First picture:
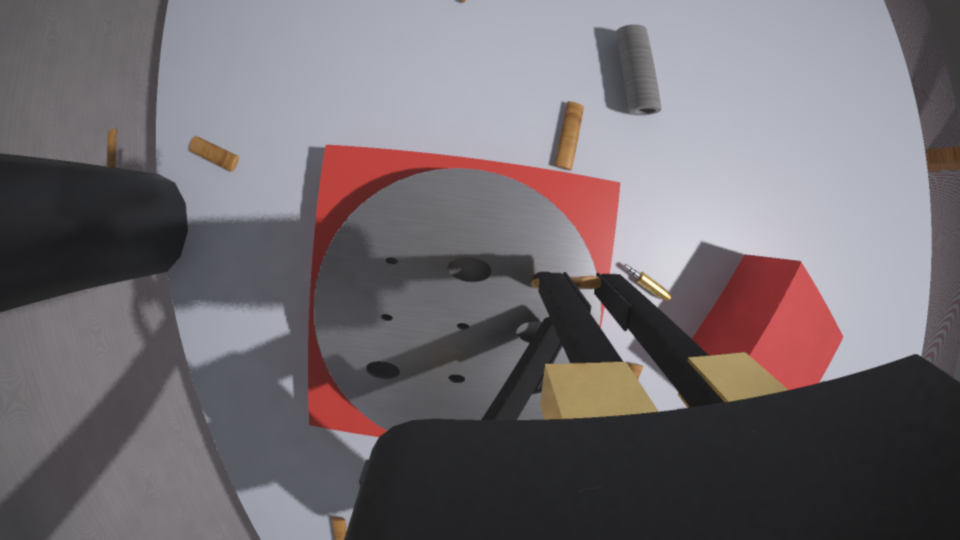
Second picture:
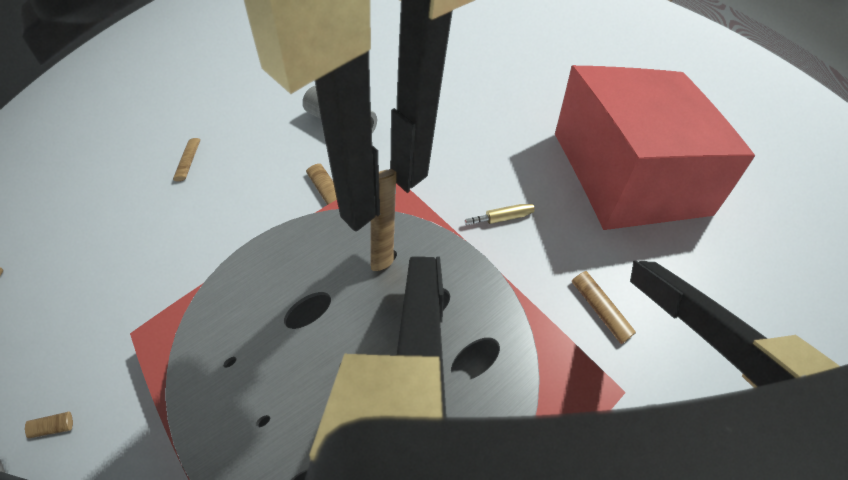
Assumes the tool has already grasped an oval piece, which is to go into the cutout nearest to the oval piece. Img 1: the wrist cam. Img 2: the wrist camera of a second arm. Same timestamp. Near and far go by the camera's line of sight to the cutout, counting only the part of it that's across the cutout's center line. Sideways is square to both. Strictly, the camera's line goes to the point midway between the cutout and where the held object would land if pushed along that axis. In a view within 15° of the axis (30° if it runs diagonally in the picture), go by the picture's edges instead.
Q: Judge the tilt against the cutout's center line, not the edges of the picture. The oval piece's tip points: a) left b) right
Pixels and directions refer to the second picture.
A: a
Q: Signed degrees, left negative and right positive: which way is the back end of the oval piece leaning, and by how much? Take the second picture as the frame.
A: +8°
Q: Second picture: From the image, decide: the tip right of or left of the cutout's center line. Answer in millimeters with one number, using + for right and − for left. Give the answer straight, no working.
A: -1
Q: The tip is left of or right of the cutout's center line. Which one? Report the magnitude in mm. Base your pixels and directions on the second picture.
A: left, 1 mm
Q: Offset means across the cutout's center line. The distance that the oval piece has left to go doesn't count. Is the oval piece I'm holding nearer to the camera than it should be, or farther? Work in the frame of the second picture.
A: It's nearer than it should be.
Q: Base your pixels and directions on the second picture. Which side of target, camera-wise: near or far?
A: Near.
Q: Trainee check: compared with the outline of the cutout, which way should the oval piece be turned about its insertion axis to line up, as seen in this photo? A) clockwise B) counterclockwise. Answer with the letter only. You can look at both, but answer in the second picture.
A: A
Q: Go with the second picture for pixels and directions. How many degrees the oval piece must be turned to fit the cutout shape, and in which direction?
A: 5° clockwise
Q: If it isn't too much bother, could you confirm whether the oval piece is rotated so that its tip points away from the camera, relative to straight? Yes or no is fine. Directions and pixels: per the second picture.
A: No
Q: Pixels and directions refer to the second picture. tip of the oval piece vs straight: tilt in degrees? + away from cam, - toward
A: -16°
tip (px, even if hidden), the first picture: (540, 283)
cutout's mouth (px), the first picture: (545, 278)
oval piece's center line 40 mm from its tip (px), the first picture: (587, 282)
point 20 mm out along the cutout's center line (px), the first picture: (556, 284)
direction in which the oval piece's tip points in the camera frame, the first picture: [-0.33, 0.06, 0.94]
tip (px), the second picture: (382, 265)
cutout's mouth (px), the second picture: (383, 259)
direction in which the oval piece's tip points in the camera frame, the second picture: [-0.07, 0.79, 0.60]
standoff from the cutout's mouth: 2 mm
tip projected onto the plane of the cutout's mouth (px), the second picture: (382, 267)
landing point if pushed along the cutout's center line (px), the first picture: (539, 283)
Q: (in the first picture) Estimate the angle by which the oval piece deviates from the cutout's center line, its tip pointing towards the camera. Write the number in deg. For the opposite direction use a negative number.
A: +10
